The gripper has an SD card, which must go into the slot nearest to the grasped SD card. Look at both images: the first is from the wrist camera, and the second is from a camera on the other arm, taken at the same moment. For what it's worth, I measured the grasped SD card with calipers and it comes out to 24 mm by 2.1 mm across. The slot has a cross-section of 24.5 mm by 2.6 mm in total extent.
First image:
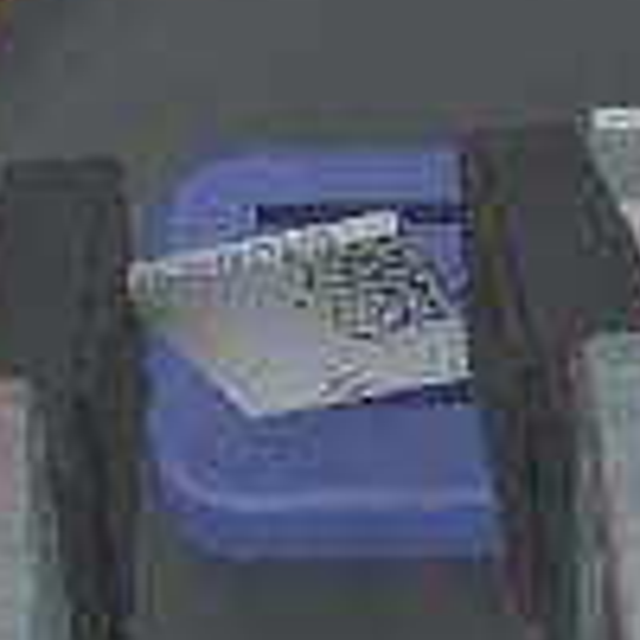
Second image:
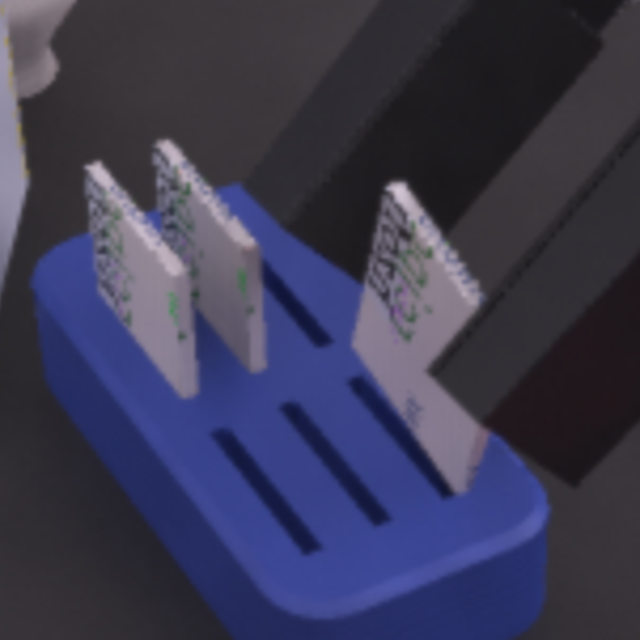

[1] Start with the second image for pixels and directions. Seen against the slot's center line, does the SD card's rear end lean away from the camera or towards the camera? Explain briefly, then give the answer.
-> If it were straight, the SD card would be seen about 48° from end-on
It's seen about 33° from end-on
Its rear end leans 48 - 33 = 15° towards the camera, so its lower end points away from the camera
Answer: Towards
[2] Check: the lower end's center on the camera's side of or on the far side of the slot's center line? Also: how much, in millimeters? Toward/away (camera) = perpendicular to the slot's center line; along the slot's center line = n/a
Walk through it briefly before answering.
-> The second image: lower end at (411, 417), slot at (402, 435)
The first image: lower end at (371, 386), slot at (383, 393)
Let g be the gap along the axis, d the offset away from the second image's camera, and s the offset to the right in the second image
s ≈ 1.1 mm
In the second image it looks 2.2 mm out along the axis: 0.74 g + 0.68 d = 2.2
In the first image it looks -1.1 mm across the axis (right is positive): 0.88 d - 0.47 s = -1.1
Solving: g = 3.6 mm, d = -0.7 mm
Answer: 0.7 mm to the camera's side
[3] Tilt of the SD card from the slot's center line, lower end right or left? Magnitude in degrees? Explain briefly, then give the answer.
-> Lower end at (411, 417)
30 mm back along its center line: (449, 273)
If it were straight, that would be at (411, 218)
The difference has a component of 37.7 px right
At about 8.9 px/mm, that's 37.7 / 8.9 = 4.2 mm
Its rear end leans asin(4.2 / 30) = 8° that way, so its lower end points left
Answer: 8° left
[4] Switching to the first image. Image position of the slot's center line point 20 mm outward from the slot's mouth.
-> (384, 312)
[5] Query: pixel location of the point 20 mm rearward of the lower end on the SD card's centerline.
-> (302, 306)
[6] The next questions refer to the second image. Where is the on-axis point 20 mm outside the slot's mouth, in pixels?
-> (401, 309)
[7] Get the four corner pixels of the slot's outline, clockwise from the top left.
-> (344, 381), (362, 374), (462, 492), (443, 499)
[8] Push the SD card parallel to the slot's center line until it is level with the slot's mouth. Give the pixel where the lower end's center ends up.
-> (411, 439)
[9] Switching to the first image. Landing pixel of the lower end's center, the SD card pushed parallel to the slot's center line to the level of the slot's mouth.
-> (371, 399)
